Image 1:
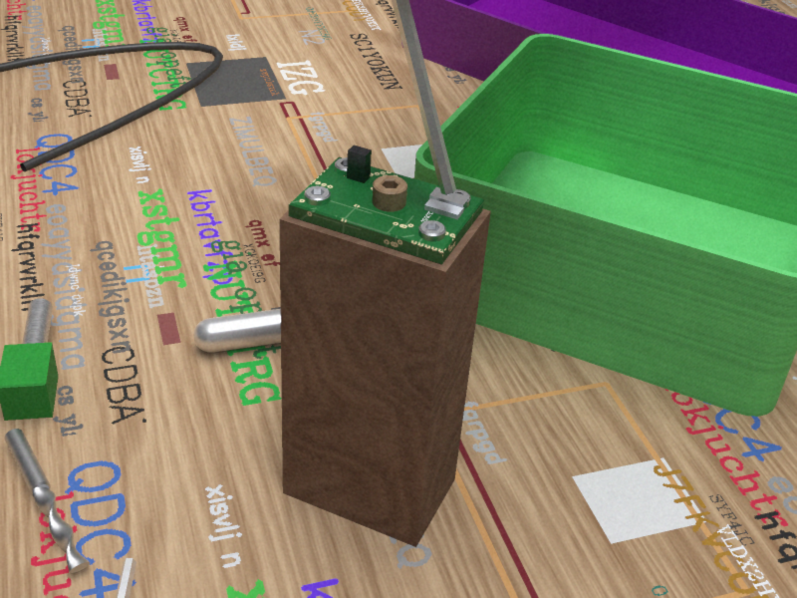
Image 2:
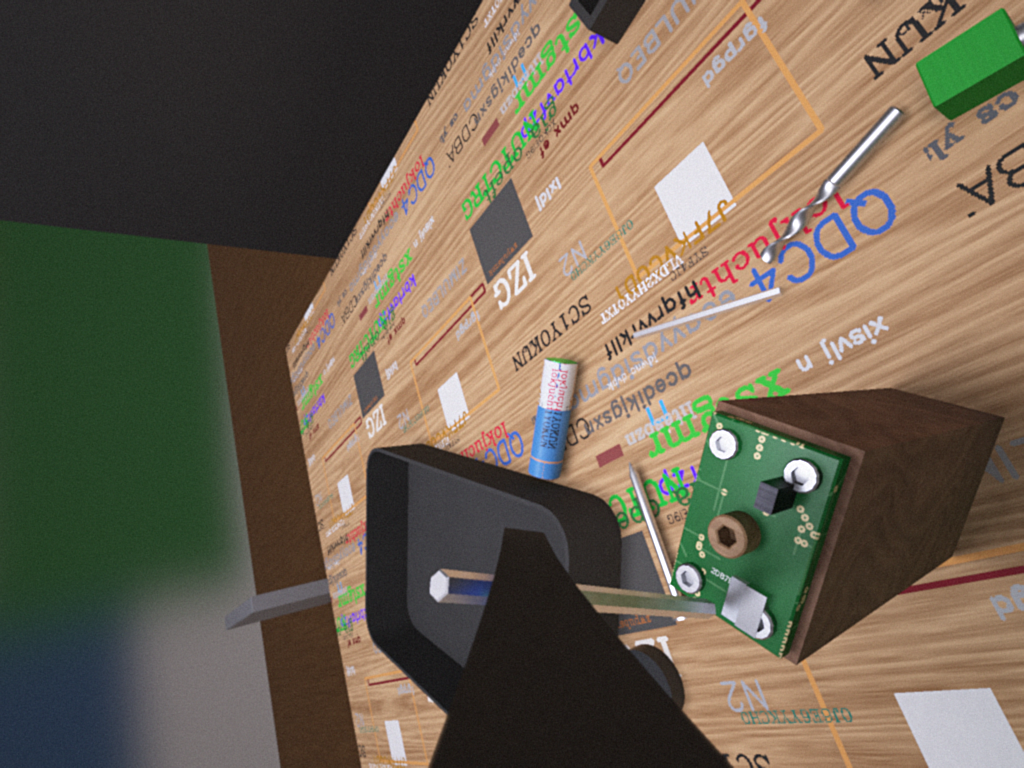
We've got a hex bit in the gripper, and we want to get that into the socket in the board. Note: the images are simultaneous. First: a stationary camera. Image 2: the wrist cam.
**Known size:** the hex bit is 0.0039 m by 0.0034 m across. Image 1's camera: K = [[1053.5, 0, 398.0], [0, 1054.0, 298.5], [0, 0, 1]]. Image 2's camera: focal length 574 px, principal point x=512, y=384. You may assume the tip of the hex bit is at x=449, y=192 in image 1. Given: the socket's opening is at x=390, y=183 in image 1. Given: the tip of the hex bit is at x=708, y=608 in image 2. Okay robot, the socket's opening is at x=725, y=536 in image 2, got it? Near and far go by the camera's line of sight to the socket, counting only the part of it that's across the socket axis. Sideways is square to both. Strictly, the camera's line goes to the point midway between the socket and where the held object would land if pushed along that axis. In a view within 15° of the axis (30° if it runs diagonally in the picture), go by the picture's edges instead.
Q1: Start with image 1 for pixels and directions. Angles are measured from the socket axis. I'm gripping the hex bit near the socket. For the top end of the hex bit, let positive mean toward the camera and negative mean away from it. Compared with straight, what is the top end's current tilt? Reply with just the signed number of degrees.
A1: -7.2

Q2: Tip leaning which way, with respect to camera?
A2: Toward the camera.

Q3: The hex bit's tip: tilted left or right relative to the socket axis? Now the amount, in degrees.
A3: 18.3° right

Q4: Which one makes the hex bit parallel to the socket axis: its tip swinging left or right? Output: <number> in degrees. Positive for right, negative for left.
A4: -18.3

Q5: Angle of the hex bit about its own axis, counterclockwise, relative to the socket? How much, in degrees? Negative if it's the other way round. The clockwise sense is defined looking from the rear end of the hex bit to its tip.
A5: +1.5

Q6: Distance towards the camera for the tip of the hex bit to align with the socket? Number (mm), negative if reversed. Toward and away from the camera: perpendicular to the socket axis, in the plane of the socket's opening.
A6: -4.6

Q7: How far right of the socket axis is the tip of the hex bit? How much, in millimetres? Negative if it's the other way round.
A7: +15.1

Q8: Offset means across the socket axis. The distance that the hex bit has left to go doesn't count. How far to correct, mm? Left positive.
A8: 15.1 mm
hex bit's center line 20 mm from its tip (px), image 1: x=430, y=119
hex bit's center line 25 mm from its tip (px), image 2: x=644, y=603
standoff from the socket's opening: 1.7 mm
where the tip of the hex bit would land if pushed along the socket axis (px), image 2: x=712, y=606
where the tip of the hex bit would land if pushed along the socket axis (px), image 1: x=448, y=197

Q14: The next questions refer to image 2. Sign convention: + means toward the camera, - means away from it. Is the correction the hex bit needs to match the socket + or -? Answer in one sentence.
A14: The correction is +.

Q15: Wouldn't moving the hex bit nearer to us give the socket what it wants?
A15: Yes

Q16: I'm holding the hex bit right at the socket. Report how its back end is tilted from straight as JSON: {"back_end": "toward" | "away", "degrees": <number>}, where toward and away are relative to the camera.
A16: {"back_end": "toward", "degrees": 14.8}

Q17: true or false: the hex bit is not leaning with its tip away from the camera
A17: false
